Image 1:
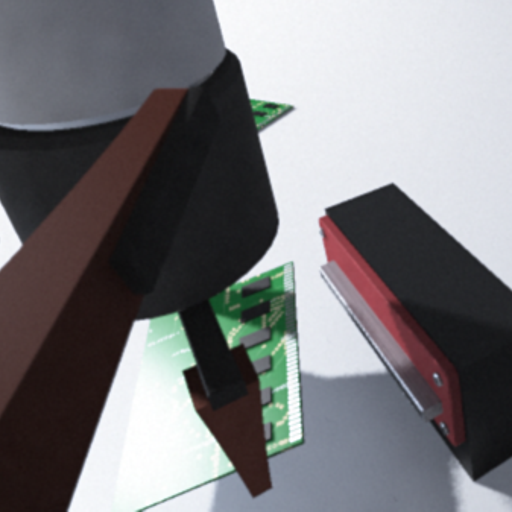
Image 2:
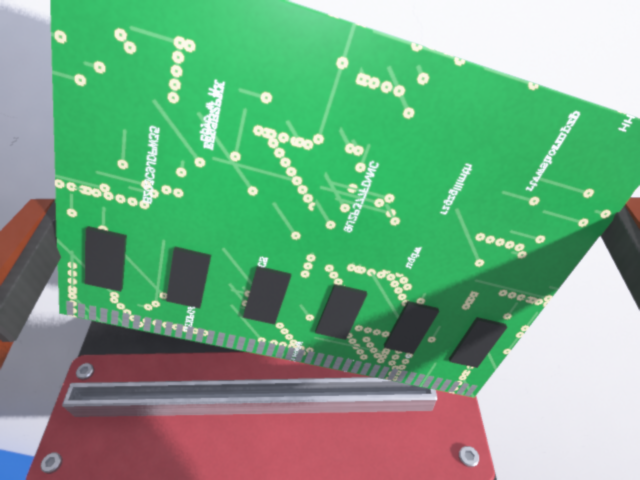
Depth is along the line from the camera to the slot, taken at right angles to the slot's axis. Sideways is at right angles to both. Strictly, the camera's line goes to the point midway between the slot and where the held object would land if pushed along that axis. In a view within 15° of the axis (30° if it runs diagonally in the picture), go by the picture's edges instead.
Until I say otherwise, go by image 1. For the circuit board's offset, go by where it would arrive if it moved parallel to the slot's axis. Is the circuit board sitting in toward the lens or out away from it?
out
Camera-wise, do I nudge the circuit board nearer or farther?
nearer
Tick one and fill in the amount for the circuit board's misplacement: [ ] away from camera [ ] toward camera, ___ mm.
Away from camera, 6 mm
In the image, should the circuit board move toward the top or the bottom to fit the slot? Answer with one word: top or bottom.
bottom
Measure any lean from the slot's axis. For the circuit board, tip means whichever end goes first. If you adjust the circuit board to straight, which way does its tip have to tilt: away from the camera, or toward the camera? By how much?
Away from the camera, 23 degrees
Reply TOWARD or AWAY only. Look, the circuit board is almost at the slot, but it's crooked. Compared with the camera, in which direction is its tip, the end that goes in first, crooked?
TOWARD
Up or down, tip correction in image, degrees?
Up 3°
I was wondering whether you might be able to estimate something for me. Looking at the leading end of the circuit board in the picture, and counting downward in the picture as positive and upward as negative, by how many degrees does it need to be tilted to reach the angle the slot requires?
-3°
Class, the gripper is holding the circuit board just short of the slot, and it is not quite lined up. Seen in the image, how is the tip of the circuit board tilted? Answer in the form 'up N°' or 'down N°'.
down 3°
